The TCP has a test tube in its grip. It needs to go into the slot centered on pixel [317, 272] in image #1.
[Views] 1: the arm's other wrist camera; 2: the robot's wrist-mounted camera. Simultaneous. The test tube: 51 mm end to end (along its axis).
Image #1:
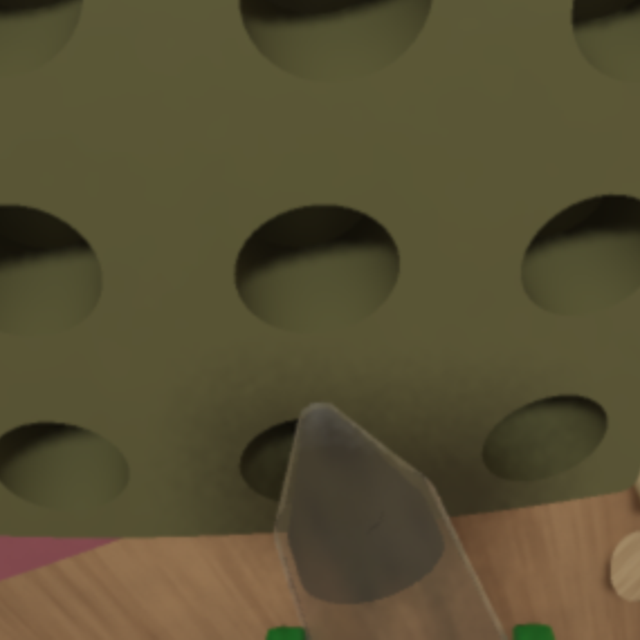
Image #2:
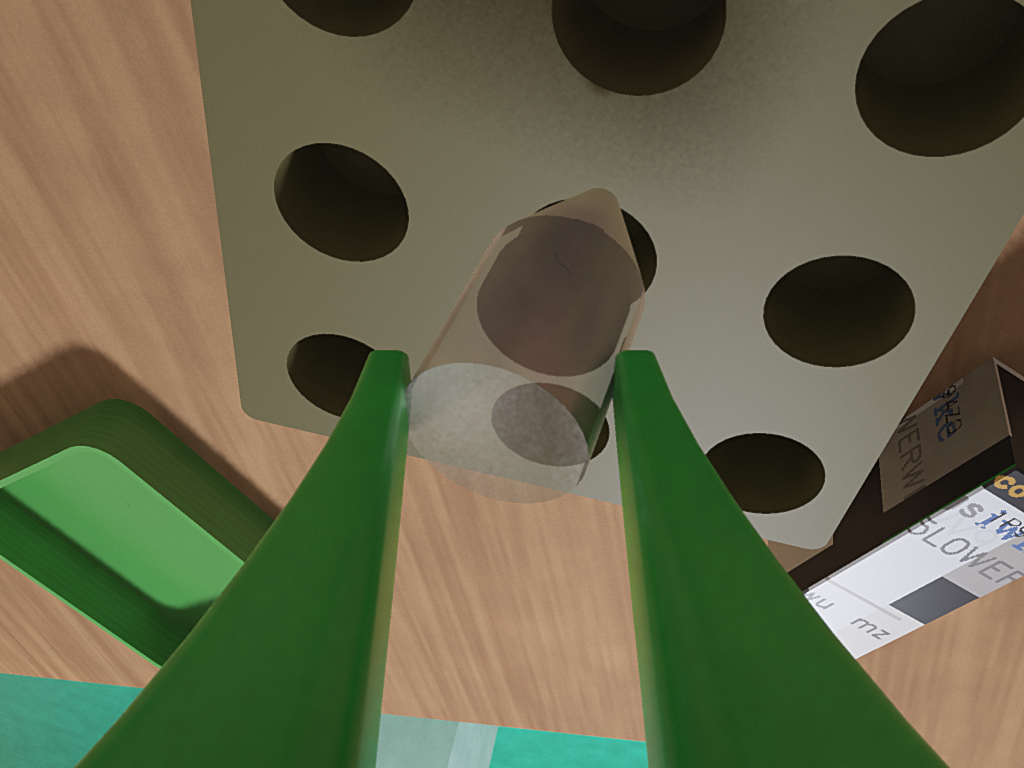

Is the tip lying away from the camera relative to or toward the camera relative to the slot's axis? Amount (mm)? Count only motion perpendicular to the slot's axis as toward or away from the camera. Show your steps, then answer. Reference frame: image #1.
Image #1: tip at (318, 415), slot at (317, 272)
Image #2: tip at (600, 204), slot at (585, 258)
Let g be the gap along the axis, d the offset away from image #1's camera, and s the offset to the right in image #1
s ≈ -4.0 mm
In image #1 it looks 21.8 mm out along the axis: 0.64 g + 0.77 d + 0.02 s = 21.8
In image #2 it looks -8.6 mm out along the axis: 0.61 g - 0.78 d + 0.15 s = -8.6
Solving: g = 11.3 mm, d = 19.1 mm
Final answer: away, 19.1 mm

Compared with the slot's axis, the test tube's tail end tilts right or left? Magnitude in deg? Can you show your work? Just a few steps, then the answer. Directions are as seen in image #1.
Tip at (318, 415)
30 mm back along its center line: (376, 570)
If it were straight, that would be at (350, 576)
The difference has a component of 26.2 px right
At about 7.6 px/mm, that's 26.2 / 7.6 = 3.4 mm
Its tail end leans asin(3.4 / 30) = 7° that way, so its tip points left
Final answer: right, 7°

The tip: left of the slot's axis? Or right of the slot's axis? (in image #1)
left
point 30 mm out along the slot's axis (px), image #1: (348, 419)
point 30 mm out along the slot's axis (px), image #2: (556, 374)
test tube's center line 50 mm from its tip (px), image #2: (495, 432)
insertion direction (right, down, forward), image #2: [0.20, -0.69, 0.70]
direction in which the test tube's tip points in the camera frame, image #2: [0.31, -0.67, 0.68]
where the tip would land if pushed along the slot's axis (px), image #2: (609, 165)
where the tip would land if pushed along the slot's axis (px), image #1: (308, 365)
